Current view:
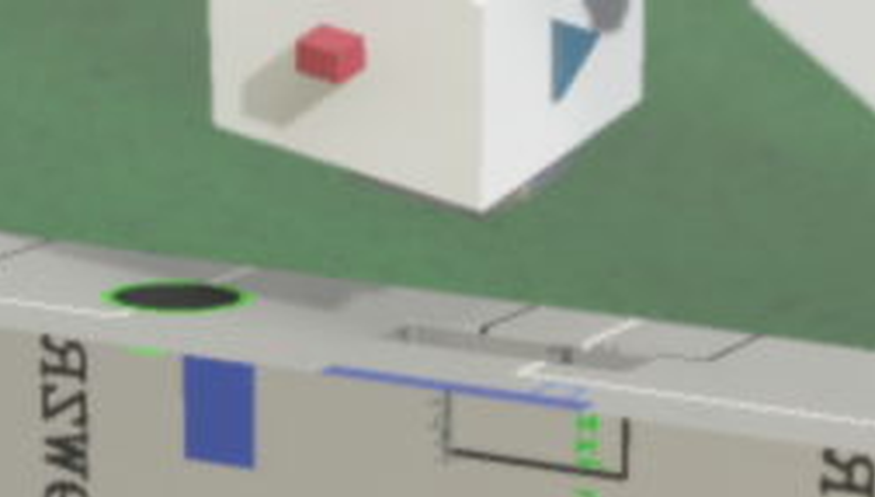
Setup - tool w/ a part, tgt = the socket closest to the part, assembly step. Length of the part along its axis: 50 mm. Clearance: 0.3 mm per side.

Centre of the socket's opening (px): (512, 343)
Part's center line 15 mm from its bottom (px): (429, 26)
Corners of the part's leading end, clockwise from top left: (358, 181), (383, 164), (502, 203), (478, 220)
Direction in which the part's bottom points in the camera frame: [-0.04, 0.80, 0.60]
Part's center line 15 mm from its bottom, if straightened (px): (431, 10)
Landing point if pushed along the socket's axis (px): (428, 331)
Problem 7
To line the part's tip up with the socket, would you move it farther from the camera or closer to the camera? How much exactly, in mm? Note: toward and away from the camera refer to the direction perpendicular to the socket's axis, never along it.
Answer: Closer, 4.0 mm
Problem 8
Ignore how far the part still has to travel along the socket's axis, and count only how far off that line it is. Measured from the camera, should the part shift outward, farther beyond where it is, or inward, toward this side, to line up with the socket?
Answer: Inward
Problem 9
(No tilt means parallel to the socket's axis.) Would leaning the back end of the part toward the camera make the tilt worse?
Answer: Yes
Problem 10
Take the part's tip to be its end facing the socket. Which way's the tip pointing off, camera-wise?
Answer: Away from the camera.
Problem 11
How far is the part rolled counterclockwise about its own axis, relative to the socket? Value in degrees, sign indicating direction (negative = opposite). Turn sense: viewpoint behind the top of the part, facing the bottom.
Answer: -6
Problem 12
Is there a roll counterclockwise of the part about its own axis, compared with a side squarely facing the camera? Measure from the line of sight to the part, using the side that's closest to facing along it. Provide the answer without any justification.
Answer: No
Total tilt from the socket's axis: 17°
